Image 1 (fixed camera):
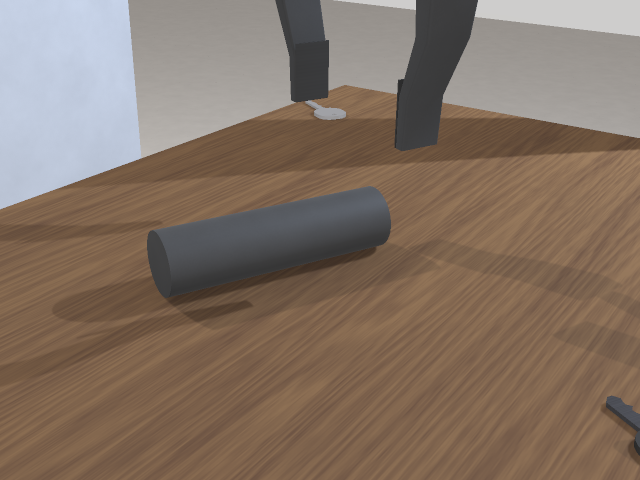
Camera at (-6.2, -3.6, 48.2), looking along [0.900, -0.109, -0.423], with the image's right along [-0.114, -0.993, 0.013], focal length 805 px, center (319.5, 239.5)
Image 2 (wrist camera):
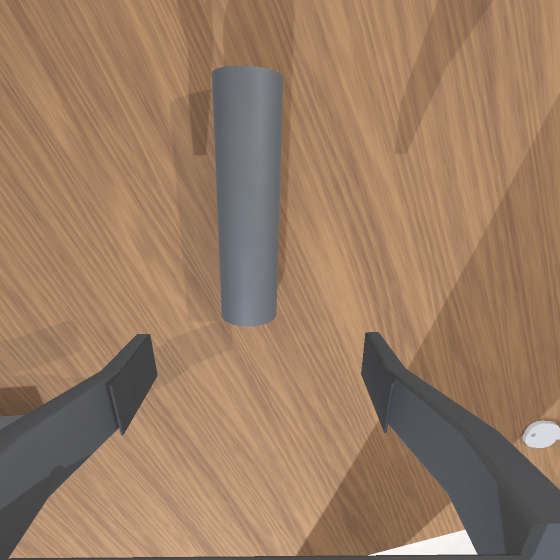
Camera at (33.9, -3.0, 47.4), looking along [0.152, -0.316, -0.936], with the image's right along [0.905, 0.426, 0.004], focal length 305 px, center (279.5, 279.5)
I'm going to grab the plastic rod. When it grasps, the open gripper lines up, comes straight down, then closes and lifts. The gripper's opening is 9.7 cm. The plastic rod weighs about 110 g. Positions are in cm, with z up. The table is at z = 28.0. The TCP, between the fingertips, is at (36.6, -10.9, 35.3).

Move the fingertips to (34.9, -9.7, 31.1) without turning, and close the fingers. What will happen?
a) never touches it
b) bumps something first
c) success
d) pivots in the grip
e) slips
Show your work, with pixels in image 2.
Open fingertips: (159, 286) and (328, 285)
Their height above the table: 3.1 cm
Way in: clear.
The fingers overlap it by 0.4 cm from their tips.
They meet a corner or a slope.
That's too steep for friction to hold.
Answer: e

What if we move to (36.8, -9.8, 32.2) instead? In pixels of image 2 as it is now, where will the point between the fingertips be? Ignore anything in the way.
(273, 308)

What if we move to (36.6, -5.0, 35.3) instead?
(316, 243)

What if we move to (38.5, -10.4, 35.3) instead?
(300, 362)
